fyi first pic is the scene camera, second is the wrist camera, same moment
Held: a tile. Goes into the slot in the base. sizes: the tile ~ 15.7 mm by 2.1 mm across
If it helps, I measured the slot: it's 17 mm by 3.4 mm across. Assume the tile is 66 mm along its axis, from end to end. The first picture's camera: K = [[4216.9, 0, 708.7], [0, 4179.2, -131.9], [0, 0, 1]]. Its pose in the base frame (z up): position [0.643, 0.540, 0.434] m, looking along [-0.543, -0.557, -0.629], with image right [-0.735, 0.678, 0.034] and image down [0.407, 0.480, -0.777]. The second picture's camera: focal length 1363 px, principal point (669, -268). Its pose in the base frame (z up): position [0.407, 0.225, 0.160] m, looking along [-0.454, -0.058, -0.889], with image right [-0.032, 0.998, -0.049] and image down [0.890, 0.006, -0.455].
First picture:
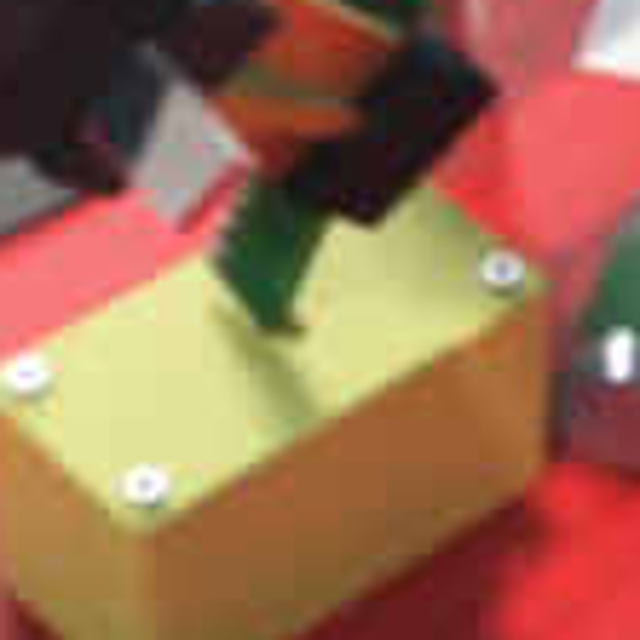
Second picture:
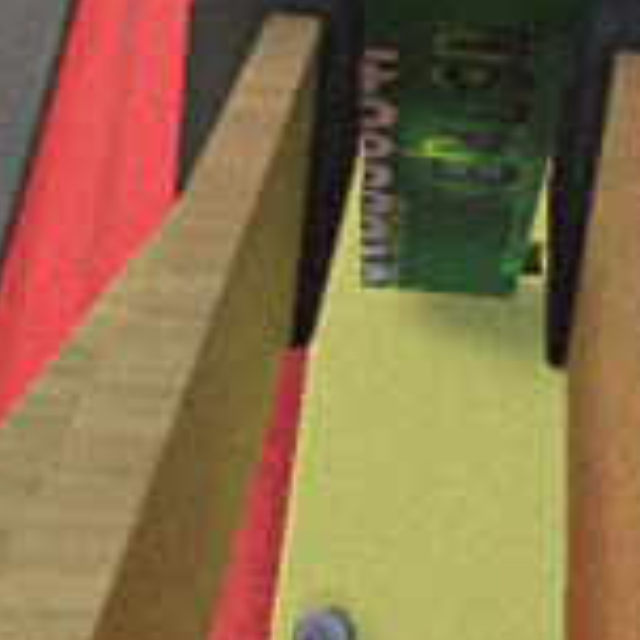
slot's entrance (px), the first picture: (265, 305)
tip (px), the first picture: (241, 297)
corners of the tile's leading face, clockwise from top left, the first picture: (203, 261), (214, 257), (279, 334), (268, 338)
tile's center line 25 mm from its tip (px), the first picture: (296, 175)
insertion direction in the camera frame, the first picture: [-0.03, 0.78, 0.63]
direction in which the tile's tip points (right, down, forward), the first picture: [-0.36, 0.74, 0.57]
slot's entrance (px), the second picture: (462, 255)
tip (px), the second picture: (438, 283)
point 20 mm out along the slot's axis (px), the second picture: (422, 231)
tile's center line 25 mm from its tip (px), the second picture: (452, 181)
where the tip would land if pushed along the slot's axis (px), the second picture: (442, 285)
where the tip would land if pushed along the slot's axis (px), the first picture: (241, 308)
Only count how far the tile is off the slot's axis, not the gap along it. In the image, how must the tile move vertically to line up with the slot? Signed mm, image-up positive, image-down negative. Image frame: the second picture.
+2.8 mm
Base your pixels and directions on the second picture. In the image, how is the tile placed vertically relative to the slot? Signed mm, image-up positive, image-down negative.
-2.8 mm
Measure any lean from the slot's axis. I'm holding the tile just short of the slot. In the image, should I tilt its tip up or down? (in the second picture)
Up
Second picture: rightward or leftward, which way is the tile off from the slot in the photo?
leftward
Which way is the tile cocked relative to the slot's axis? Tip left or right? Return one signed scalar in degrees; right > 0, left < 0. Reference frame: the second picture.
-13
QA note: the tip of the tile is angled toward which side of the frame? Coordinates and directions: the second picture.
Left
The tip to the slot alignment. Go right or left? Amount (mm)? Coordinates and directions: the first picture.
right, 3.4 mm
